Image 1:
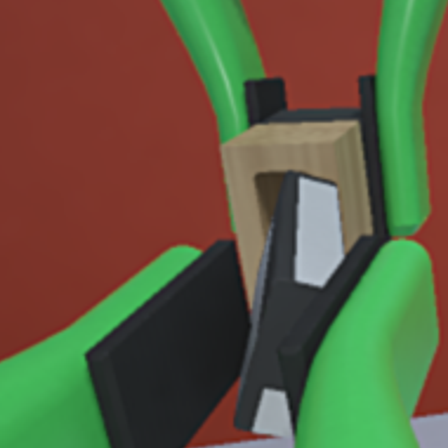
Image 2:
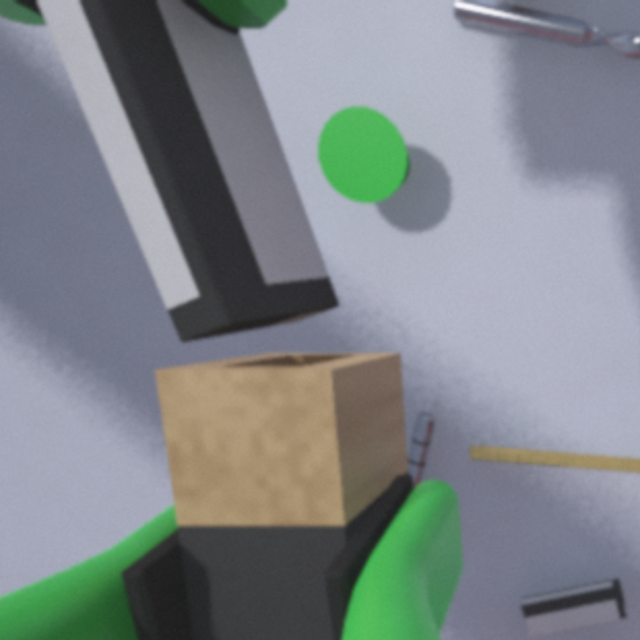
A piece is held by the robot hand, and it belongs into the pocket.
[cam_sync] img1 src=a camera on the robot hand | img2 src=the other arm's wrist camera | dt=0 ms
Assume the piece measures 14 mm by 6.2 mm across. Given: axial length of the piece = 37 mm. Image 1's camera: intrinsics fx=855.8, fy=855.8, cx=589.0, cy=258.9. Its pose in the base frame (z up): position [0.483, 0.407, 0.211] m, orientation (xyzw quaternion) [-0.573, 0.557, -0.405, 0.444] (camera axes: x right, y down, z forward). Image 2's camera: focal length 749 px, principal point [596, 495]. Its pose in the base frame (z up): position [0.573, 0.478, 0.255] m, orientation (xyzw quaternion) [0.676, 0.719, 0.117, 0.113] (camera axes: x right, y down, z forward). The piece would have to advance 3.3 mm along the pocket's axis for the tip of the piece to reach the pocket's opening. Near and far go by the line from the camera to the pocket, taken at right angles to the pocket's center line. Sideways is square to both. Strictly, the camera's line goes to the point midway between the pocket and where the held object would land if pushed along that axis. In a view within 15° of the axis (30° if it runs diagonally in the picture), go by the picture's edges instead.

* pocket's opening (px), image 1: [290, 228]
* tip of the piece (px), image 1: [297, 229]
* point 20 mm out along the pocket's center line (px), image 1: [230, 289]
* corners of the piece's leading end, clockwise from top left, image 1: [285, 168], [338, 182], [308, 286], [256, 275]
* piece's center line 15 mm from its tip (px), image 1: [295, 270]
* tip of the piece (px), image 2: [266, 323]
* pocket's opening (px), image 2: [296, 359]
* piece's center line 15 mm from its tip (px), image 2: [198, 150]
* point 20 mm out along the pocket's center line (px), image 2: [273, 124]
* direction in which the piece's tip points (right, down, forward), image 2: [0.28, 0.93, 0.24]
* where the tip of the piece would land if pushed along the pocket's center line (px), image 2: [270, 360]
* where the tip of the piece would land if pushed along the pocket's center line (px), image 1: [305, 220]
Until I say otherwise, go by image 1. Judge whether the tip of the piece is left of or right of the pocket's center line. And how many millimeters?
2.0 mm right
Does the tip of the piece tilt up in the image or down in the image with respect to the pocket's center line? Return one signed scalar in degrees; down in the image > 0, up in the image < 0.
1
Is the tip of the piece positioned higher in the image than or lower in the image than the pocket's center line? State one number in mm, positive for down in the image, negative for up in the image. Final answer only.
-1.0
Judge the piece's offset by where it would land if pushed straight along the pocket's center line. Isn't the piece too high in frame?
Yes
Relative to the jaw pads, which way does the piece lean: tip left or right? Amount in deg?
17 degrees left
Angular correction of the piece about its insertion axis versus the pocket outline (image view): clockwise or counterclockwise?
counterclockwise
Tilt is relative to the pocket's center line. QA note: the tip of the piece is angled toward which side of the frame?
Left
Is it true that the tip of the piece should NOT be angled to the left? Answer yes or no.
yes
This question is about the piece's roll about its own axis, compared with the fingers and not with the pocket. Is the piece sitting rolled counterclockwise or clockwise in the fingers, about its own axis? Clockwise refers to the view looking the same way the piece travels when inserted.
clockwise
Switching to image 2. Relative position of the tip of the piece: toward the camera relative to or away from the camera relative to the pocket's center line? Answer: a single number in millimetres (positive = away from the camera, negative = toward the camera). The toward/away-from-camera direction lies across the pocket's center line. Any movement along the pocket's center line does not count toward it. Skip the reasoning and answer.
-0.1
